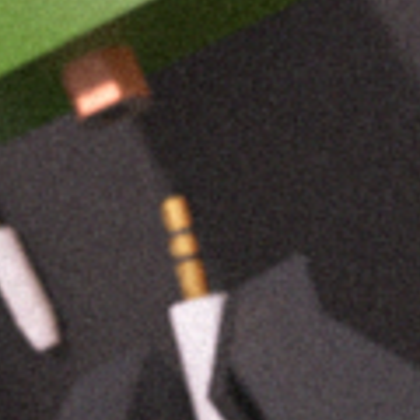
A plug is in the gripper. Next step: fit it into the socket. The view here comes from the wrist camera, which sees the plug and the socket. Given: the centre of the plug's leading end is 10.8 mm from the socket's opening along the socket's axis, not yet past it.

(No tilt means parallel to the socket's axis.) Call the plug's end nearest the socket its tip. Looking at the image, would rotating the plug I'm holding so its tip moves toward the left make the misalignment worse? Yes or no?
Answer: No
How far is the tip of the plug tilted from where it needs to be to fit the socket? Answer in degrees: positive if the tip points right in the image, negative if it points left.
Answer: +7°
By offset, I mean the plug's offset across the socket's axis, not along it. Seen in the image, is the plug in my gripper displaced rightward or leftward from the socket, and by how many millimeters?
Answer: Rightward, 2.5 mm
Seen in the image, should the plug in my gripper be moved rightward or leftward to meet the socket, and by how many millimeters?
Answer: Leftward, 2.5 mm
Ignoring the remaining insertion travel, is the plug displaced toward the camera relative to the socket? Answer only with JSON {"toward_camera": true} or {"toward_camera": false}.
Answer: {"toward_camera": false}
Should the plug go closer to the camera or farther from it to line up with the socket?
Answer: Closer
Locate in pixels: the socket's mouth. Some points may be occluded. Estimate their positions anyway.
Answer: [116, 113]
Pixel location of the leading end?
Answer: [172, 199]
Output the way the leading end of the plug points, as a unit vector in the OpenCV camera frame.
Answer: [-0.26, -0.96, 0.06]
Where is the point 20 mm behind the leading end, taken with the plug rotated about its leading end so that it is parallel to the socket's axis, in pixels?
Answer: [229, 340]
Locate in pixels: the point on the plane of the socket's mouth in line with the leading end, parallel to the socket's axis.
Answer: [142, 124]
